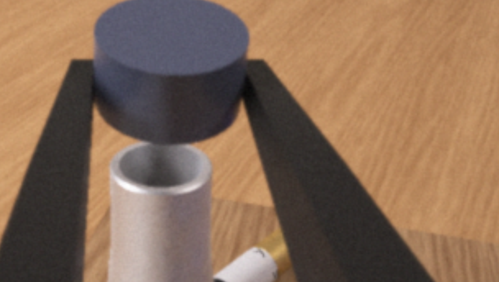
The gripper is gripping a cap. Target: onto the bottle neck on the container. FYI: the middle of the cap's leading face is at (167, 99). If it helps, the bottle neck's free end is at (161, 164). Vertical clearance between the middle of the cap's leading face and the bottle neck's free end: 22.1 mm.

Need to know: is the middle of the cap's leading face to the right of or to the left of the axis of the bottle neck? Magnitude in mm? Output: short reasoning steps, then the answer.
Bottom at (167, 99), bottle neck at (161, 164)
Gap along the axis ≈ 22.1 mm
Pushed straight on, it lands at (166, 190)
Its miss has a component of 5.7 px right
Scale that way ≈ 4.45 px/mm
Offset = 5.7 / 4.45 = 1.3 mm
Final answer: 1.3 mm right
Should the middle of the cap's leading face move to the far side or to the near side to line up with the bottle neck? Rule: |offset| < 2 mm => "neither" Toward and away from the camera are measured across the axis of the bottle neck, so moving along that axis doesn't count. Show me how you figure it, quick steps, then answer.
Bottom at (167, 99), bottle neck at (161, 164)
Gap along the axis ≈ 22.1 mm
Pushed straight on, it lands at (166, 190)
Its miss has a component of 25.7 px to the near side
Scale that way ≈ 2.39 px/mm
Offset = 25.7 / 2.39 = 10.8 mm
Final answer: Far side
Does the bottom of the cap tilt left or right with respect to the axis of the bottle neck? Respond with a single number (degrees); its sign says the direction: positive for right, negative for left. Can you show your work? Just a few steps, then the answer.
Bottom at (167, 99)
10 mm back along its center line: (169, 58)
If it were straight, that would be at (167, 54)
The difference has a component of 2.2 px right
At about 5.04 px/mm, that's 2.2 / 5.04 = 0.4 mm
Its rear end leans asin(0.4 / 10) = 2° that way, so its bottom points left
Final answer: -2
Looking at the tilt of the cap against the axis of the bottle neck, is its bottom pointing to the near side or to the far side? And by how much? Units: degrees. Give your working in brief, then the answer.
Bottom at (167, 99)
10 mm back along its center line: (169, 58)
If it were straight, that would be at (167, 54)
The difference has a component of 3.4 px to the near side
At about 1.95 px/mm, that's 3.4 / 1.95 = 1.7 mm
Its rear end leans asin(1.7 / 10) = 10° that way, so its bottom points to the far side
Final answer: 10° to the far side
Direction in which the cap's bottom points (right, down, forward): [-0.01, 0.82, 0.57]
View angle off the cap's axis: 54°
